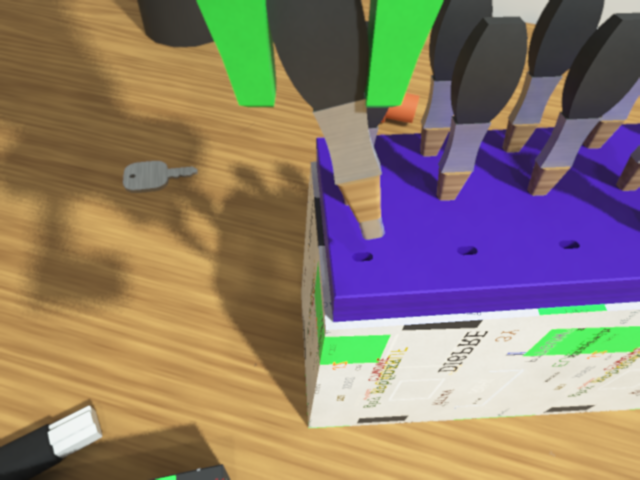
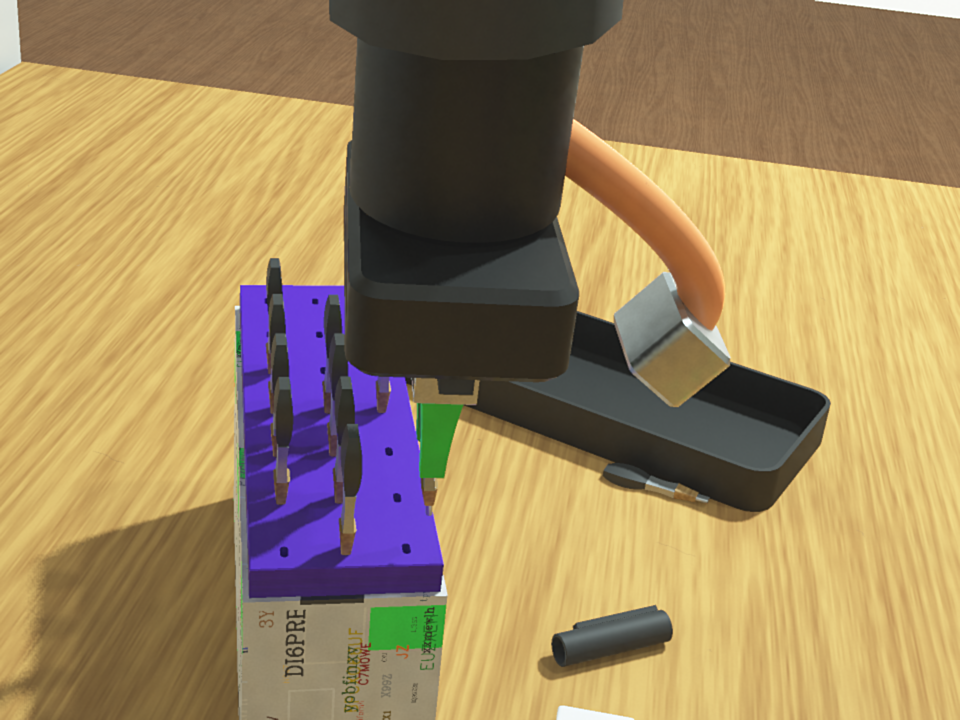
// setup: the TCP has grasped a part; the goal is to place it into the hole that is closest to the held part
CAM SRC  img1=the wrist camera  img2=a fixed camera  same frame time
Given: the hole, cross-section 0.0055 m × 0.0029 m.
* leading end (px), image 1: [373, 235]
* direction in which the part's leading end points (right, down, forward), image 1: [0.27, 0.68, 0.68]
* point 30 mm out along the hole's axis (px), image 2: [412, 477]
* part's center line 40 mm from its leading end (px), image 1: [325, 50]
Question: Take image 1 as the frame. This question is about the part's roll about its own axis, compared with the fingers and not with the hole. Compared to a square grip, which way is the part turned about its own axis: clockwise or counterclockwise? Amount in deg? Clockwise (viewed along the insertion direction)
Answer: clockwise, 1°
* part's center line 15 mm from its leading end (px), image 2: [429, 483]
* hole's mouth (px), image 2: [406, 548]
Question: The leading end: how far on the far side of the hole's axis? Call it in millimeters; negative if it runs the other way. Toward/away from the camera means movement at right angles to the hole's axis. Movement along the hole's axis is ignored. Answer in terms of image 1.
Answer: -6.2
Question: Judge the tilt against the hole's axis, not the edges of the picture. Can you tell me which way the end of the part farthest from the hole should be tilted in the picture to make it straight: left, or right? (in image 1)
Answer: Right
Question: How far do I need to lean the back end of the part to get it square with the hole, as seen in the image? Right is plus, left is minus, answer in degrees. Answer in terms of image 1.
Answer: 16°
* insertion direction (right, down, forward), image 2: [-0.10, 0.84, 0.53]
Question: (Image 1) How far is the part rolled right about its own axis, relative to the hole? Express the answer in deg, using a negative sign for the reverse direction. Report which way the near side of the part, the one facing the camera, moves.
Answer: -4
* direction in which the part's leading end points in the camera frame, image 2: [-0.03, 0.67, 0.74]
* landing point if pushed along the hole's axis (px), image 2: [425, 547]
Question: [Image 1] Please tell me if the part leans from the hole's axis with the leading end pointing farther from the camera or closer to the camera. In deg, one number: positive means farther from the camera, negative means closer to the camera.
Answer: -2
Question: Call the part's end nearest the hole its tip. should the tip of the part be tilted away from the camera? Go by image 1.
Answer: yes
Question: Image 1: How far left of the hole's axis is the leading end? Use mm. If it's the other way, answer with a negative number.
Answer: -1.8
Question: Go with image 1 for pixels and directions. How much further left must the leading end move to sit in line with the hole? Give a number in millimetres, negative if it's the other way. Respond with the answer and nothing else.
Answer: 1.8
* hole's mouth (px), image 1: [362, 256]
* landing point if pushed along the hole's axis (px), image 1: [367, 277]
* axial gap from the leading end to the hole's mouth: 16.1 mm
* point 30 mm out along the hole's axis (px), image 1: [374, 165]
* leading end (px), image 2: [428, 510]
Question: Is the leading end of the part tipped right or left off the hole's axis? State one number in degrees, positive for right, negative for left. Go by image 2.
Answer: 3
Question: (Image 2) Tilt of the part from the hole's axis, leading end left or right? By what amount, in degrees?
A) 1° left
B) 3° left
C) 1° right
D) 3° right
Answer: D
